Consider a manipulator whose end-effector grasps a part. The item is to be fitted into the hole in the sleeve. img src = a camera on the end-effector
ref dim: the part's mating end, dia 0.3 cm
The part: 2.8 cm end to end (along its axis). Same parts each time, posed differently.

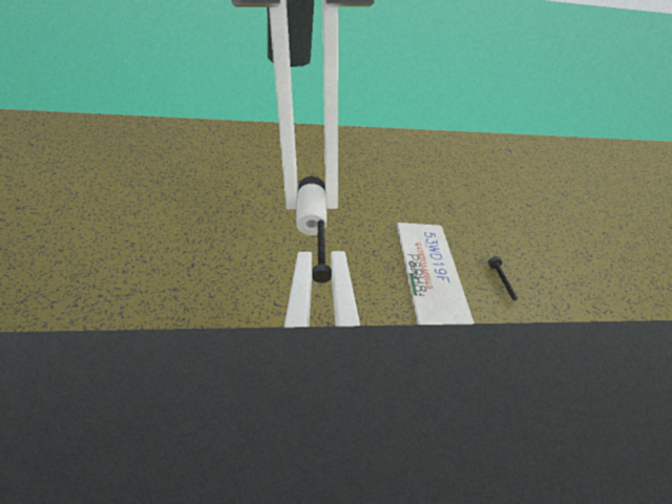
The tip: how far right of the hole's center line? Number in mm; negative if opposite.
3.8
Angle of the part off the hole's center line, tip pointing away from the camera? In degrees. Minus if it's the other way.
0
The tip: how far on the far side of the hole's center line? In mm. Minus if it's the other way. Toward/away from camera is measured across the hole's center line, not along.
-2.1
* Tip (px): (321, 222)
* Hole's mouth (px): (311, 225)
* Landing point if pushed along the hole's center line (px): (321, 221)

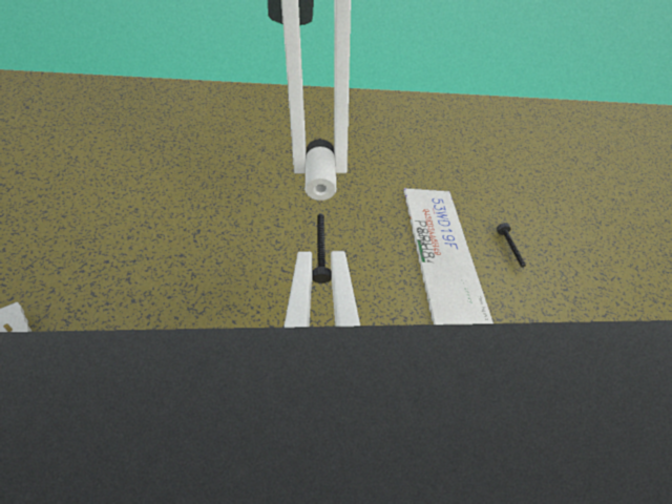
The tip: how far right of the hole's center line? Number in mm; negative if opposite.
-0.2
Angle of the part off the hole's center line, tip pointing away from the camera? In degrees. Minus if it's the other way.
-5
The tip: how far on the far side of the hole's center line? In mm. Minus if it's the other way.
5.7
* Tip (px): (320, 215)
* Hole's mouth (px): (320, 189)
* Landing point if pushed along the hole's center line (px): (320, 200)
